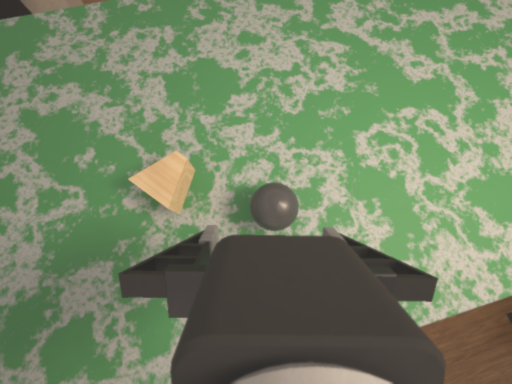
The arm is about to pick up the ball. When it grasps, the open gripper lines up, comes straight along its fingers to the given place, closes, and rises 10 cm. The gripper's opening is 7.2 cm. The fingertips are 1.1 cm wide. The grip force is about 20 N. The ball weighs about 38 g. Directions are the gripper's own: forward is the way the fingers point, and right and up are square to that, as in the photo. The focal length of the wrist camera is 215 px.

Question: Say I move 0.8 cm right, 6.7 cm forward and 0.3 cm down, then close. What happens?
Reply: It's held firmly, and lifts cleanly.

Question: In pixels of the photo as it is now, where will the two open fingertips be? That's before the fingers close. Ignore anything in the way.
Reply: (237, 207) and (309, 208)
